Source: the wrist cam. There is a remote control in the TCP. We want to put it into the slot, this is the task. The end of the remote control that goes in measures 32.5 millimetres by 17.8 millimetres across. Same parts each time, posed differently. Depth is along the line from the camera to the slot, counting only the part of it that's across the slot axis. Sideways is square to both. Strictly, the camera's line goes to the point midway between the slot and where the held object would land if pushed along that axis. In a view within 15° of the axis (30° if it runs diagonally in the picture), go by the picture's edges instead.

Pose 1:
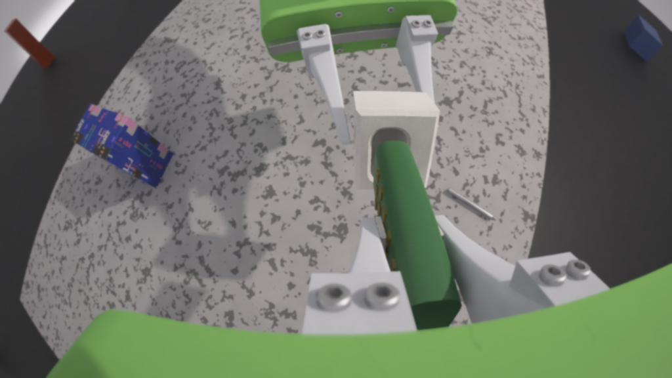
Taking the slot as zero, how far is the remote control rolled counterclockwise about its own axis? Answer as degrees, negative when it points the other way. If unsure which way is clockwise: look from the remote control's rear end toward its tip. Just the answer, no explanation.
0

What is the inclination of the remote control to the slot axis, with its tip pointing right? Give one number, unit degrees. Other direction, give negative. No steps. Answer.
0

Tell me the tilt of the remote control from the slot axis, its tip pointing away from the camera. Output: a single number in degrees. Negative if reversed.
0

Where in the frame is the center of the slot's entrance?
(388, 158)

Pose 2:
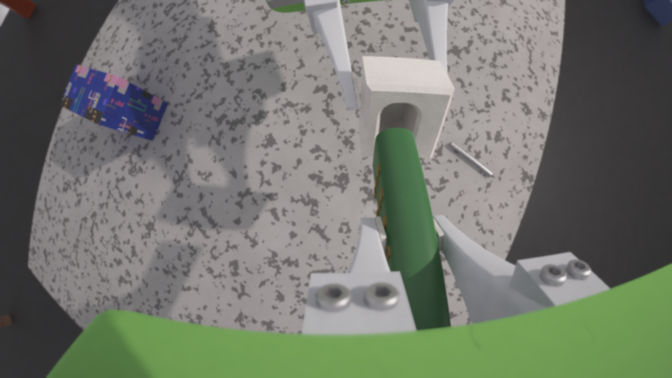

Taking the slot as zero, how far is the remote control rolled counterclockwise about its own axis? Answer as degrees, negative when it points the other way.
1

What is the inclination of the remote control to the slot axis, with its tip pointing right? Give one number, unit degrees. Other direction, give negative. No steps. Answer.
-1

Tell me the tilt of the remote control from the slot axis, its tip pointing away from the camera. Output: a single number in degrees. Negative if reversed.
-2

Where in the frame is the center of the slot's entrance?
(397, 130)

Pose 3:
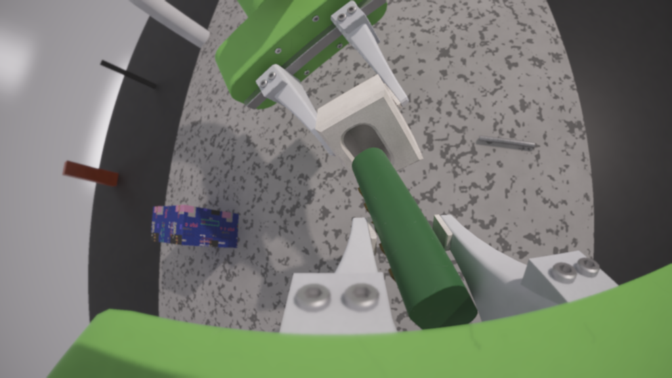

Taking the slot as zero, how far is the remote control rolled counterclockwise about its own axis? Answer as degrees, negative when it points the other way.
0

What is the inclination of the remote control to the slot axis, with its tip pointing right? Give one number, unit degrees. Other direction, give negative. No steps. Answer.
-10

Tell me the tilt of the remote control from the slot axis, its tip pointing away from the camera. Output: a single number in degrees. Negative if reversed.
4

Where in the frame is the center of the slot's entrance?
(368, 151)

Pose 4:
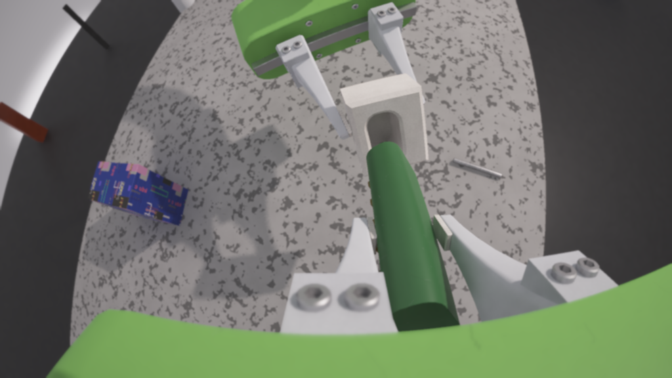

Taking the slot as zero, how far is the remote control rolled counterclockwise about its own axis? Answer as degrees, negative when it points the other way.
19

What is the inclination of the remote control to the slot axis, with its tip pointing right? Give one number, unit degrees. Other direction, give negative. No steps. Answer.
6

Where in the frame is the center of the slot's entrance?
(386, 140)

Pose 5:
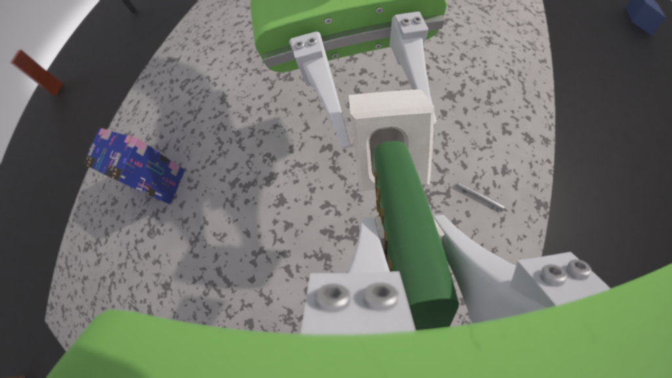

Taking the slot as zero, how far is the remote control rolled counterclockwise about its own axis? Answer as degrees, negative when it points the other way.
0

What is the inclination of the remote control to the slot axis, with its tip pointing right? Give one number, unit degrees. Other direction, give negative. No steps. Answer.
0

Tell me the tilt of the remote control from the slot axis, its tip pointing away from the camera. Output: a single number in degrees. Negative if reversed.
0

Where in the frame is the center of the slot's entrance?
(388, 157)

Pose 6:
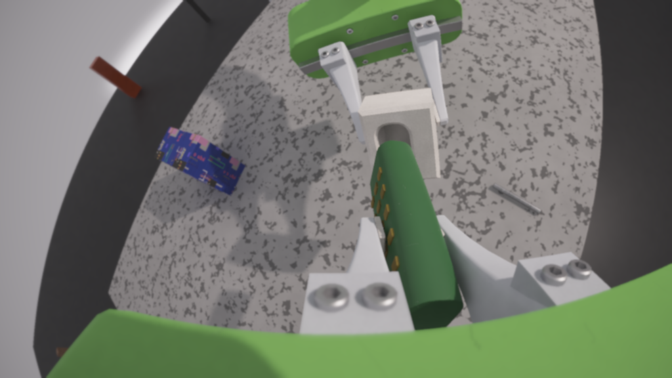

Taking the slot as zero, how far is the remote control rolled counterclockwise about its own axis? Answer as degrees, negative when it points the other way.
-21

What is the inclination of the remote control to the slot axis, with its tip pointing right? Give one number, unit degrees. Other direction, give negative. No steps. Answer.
-14

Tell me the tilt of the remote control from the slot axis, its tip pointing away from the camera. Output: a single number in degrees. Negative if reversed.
-1

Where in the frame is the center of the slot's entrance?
(395, 151)

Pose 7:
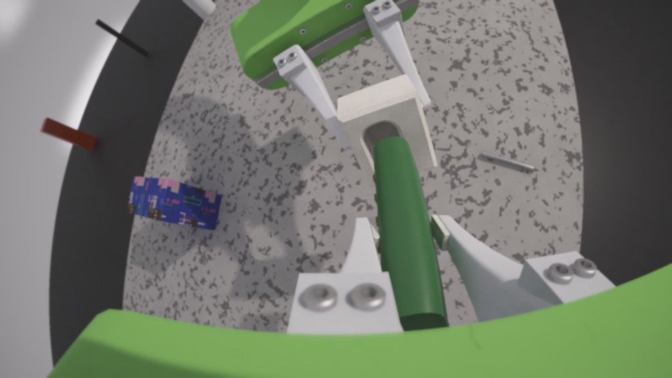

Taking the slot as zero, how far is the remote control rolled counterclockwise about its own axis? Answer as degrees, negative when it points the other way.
2

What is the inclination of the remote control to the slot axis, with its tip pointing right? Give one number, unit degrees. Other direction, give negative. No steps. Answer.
3

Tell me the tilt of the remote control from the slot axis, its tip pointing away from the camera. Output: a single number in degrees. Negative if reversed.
-3

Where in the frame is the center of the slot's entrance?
(386, 150)
